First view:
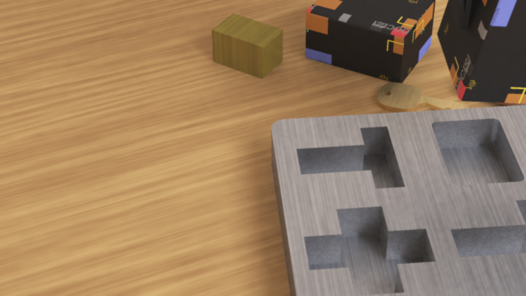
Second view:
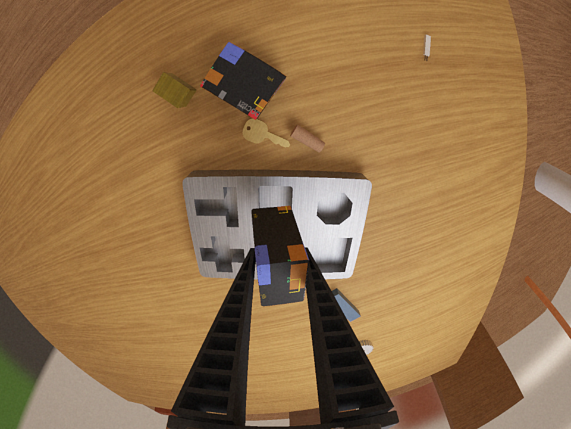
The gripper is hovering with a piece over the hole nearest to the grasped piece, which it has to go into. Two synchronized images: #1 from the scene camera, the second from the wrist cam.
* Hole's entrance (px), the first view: [476, 150]
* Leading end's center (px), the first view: [481, 66]
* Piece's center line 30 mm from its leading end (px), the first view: [502, 11]
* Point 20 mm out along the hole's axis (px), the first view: [481, 115]
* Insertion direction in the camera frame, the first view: [0.01, 0.79, 0.62]
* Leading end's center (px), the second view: [271, 229]
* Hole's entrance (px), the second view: [275, 208]
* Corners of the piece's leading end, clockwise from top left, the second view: [251, 208], [291, 205], [289, 247], [254, 251]
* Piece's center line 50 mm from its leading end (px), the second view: [281, 278]
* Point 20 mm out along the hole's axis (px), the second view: [275, 218]
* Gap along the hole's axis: 43.9 mm
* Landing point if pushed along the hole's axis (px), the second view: [272, 206]
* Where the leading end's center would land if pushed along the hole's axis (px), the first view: [469, 147]
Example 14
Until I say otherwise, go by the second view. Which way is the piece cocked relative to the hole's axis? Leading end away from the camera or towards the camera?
Towards
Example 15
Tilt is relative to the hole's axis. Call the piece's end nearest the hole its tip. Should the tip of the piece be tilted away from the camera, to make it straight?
Yes
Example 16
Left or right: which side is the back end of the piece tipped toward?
Right
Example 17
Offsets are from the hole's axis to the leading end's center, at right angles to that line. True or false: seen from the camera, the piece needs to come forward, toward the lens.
False
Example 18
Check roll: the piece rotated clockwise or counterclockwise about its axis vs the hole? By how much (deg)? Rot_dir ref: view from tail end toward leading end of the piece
Counterclockwise, 1°
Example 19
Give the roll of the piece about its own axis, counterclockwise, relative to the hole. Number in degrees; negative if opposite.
1
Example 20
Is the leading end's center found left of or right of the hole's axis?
Left
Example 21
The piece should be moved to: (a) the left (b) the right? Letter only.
b
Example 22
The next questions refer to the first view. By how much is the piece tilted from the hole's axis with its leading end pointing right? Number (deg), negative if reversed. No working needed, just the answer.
-10
